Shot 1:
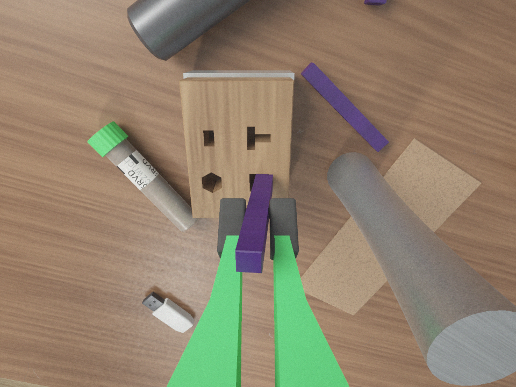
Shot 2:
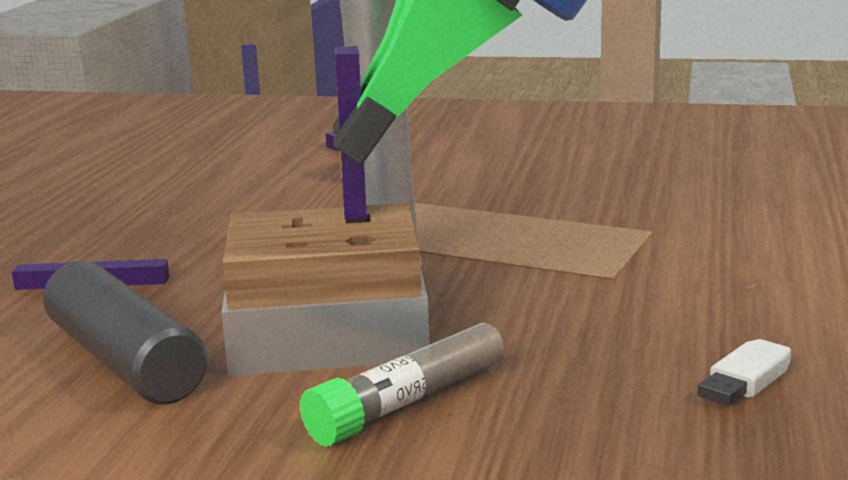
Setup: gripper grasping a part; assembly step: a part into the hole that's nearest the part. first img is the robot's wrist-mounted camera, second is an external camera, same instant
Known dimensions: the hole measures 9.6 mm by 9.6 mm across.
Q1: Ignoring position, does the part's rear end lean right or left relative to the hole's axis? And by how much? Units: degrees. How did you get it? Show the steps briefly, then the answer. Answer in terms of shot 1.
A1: Tip at [264, 181]
50 mm back along its center line: [253, 236]
If it were straight, that would be at [267, 235]
The difference has a component of 13.3 px left
At about 2.82 px/mm, that's 13.3 / 2.82 = 4.7 mm
Its rear end leans asin(4.7 / 50) = 5° that way, so its tip points right
=> Left, 5°

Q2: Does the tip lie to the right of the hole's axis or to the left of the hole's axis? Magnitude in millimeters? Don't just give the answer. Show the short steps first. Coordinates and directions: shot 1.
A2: Tip at [264, 181], hole at [259, 182]
Gap along the axis ≈ 0.5 mm
Pushed straight in, it lands at [264, 181]
Its miss has a component of 5.4 px right
Scale that way ≈ 1.99 px/mm
Offset = 5.4 / 1.99 = 2.7 mm
=> Right, 2.7 mm

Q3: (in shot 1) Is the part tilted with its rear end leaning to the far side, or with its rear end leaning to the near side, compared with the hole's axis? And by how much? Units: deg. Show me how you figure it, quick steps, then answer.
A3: Tip at [264, 181]
50 mm back along its center line: [253, 236]
If it were straight, that would be at [267, 235]
The difference has a component of 0.5 px to the far side
At about 2.4 px/mm, that's 0.5 / 2.4 = 0.2 mm
Its rear end leans asin(0.2 / 50) = 0° that way
=> 0°

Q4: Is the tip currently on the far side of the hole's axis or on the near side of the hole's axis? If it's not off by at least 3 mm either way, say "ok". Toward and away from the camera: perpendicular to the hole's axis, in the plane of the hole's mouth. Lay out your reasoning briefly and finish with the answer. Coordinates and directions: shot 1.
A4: Shot 1: tip at [264, 181], hole at [259, 182]
Shot 2: tip at [355, 215], hole at [357, 218]
Let g be the gap along the axis, d the offset away from shot 1's camera, and s the offset to the right in shot 1
s ≈ 2.7 mm
In shot 1 it looks -0.6 mm out along the axis: 0.39 g + 0.92 d - 0.02 s = -0.6
In shot 2 it looks 1.4 mm out along the axis: 0.94 g + 0.02 d + 0.33 s = 1.4
Solving: g = 0.6 mm, d = -0.8 mm
=> ok
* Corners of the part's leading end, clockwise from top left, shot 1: [256, 174], [272, 174], [271, 188], [256, 188]
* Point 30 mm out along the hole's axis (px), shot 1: [259, 210]
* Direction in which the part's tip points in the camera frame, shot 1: [0.09, -0.42, 0.90]
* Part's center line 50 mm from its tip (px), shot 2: [348, 89]
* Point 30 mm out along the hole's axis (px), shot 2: [353, 142]
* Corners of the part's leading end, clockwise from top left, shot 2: [345, 211], [364, 210], [365, 218], [345, 219]
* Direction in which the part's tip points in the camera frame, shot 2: [0.02, 0.90, 0.44]
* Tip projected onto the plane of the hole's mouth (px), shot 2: [355, 216]
